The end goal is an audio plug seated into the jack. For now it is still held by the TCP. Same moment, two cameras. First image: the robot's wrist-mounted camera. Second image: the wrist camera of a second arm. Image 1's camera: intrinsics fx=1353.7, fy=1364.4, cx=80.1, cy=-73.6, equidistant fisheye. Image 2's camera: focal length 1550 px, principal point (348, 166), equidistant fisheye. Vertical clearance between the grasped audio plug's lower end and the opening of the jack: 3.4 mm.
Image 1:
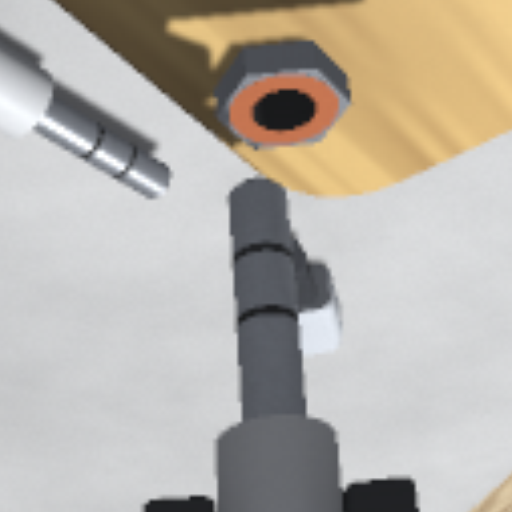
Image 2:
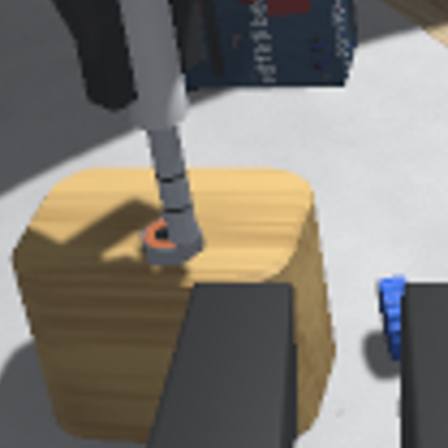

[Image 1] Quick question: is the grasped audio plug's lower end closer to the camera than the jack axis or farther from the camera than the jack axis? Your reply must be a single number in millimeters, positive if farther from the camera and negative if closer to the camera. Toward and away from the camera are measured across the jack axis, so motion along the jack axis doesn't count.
+8.8

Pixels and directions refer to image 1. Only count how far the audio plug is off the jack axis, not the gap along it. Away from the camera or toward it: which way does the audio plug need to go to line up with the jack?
toward

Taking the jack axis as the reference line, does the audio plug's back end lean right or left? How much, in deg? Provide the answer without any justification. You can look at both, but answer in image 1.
0 deg
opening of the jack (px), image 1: (284, 110)
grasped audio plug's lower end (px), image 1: (256, 189)
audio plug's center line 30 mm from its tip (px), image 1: (276, 441)
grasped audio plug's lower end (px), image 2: (184, 240)
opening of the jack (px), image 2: (170, 232)
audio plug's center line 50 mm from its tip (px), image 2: (141, 24)
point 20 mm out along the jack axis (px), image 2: (154, 152)
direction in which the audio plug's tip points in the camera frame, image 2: [0.11, 0.84, 0.53]
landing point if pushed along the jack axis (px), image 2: (187, 254)
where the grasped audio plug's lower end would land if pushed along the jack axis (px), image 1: (254, 164)
